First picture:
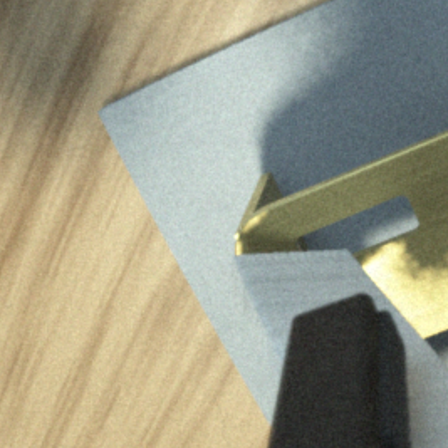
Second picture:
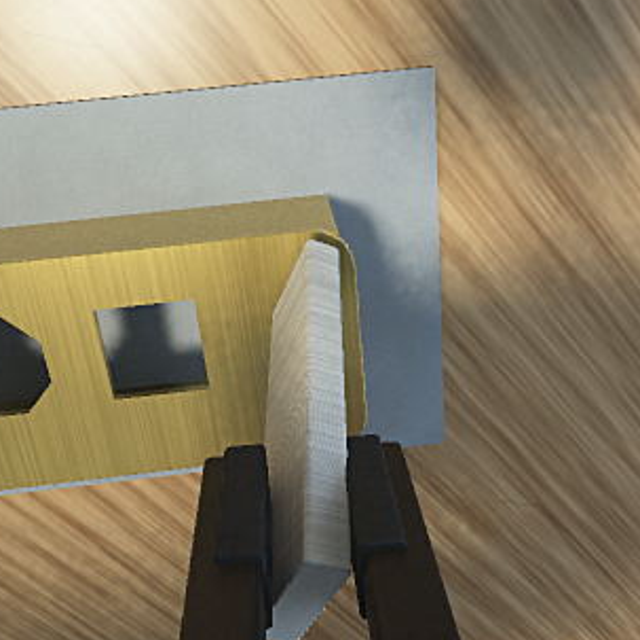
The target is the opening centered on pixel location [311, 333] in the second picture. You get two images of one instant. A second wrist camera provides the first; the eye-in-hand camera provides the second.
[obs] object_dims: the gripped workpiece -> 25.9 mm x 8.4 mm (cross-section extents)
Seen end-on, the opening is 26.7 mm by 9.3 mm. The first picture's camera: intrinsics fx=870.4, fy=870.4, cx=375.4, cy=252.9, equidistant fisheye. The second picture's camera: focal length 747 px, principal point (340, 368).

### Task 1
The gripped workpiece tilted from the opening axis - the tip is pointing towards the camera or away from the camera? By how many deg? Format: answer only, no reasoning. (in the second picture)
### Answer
Towards, 17.5°
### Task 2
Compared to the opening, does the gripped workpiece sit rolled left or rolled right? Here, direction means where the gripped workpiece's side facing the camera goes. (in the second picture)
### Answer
Right
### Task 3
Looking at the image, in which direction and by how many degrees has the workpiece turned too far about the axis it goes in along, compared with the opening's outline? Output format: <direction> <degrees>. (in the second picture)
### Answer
clockwise 27.2
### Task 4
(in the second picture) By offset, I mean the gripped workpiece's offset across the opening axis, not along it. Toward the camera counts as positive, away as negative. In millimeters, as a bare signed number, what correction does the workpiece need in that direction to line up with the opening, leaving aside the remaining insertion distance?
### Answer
-16
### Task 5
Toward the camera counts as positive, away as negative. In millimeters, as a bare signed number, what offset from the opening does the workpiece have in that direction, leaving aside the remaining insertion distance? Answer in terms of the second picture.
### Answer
16
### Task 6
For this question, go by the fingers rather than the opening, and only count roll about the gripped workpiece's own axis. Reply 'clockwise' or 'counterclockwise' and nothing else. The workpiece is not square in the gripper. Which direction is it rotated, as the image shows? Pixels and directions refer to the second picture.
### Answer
clockwise
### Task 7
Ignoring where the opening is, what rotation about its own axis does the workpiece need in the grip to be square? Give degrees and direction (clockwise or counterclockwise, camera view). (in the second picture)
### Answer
24.4° counterclockwise
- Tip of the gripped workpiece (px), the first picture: (291, 269)
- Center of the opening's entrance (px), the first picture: (357, 235)
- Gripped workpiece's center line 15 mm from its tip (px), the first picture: (307, 295)
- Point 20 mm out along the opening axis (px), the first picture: (354, 272)
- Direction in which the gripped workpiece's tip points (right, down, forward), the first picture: [-0.30, -0.32, 0.90]
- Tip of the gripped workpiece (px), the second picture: (304, 283)
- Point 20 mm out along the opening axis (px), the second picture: (315, 364)
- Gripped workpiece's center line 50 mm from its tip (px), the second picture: (302, 431)
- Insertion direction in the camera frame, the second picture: [-0.09, -0.43, 0.90]
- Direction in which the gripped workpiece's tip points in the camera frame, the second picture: [-0.03, -0.68, 0.73]
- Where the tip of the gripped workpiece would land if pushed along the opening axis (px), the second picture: (303, 277)
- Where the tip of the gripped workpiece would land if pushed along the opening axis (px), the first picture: (293, 262)
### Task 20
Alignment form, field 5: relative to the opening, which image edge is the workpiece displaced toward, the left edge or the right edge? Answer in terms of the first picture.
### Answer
Left edge
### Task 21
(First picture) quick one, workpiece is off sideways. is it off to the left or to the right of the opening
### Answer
to the left
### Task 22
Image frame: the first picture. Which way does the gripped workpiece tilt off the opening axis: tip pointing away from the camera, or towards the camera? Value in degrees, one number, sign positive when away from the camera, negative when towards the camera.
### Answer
5.8
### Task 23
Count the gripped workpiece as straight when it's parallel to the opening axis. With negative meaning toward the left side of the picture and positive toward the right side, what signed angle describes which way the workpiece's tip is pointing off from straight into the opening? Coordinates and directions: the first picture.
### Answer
-17.3°
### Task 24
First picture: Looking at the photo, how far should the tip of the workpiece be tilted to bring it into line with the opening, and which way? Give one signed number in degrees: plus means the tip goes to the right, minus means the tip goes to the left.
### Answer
17.3°
